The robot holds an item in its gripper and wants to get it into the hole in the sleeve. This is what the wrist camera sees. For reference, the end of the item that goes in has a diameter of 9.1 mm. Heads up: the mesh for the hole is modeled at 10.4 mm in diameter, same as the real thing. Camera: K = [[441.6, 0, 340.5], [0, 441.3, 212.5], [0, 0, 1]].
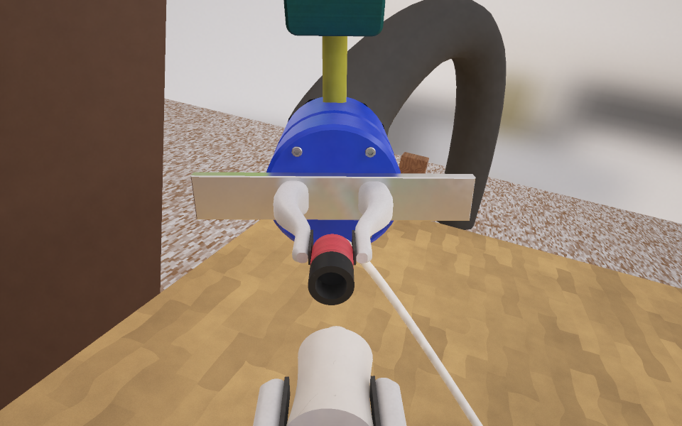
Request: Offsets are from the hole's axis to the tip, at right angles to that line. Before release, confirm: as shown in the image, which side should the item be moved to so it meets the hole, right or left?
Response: Left
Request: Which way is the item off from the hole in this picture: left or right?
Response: right
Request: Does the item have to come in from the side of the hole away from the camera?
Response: Yes
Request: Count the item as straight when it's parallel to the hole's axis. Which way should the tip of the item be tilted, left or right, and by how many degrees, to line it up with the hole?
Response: Left, 2 degrees
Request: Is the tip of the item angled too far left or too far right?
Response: Too far right
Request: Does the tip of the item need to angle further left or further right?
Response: Further left
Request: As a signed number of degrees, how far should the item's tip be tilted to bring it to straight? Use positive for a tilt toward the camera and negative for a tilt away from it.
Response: +2°
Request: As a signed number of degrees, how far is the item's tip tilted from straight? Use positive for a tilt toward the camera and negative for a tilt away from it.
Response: -2°
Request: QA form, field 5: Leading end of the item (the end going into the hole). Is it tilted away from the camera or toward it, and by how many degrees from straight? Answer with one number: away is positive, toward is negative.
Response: 2°
